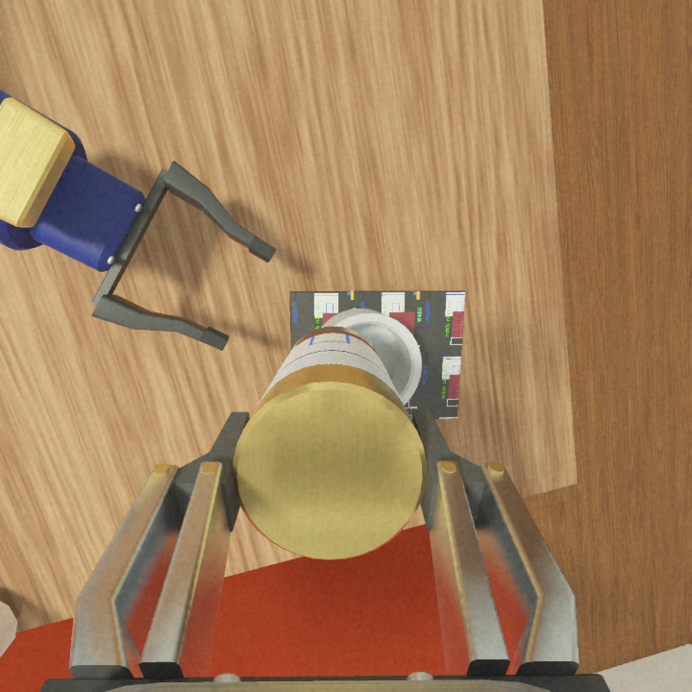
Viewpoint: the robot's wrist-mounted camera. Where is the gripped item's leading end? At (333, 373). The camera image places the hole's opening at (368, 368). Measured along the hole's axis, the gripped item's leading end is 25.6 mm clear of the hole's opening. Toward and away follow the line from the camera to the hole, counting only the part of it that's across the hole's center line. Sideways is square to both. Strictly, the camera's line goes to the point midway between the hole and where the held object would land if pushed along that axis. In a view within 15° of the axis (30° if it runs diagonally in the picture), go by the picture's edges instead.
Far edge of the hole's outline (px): (389, 404)
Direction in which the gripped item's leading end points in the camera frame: [-0.01, -0.19, 0.98]
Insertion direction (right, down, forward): [-0.12, -0.19, 0.97]
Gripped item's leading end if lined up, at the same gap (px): (375, 377)
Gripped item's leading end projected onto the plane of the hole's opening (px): (329, 364)
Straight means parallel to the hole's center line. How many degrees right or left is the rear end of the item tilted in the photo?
5.7° left.
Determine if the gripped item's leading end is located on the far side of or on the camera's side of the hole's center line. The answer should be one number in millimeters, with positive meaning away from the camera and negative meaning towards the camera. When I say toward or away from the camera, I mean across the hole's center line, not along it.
-18.2
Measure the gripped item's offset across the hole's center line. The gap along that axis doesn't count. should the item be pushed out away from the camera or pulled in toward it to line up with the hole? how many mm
pushed out away from the camera, 18.2 mm
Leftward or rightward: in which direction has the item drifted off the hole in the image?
Leftward
